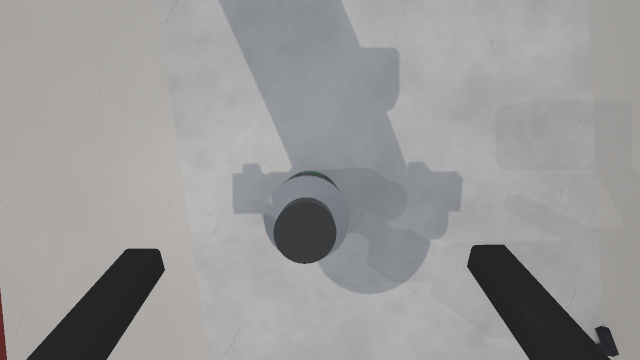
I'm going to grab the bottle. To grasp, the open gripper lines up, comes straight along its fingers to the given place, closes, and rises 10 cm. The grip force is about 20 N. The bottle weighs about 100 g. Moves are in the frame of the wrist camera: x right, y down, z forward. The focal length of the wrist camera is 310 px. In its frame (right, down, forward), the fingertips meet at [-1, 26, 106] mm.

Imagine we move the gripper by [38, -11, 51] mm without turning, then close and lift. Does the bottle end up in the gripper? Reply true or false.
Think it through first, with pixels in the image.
Open fingertips: [290, 210] and [494, 208]
Their height above the table: 83 mm
Way in: a finger hits the bottle at [283, 242].
Answer: false
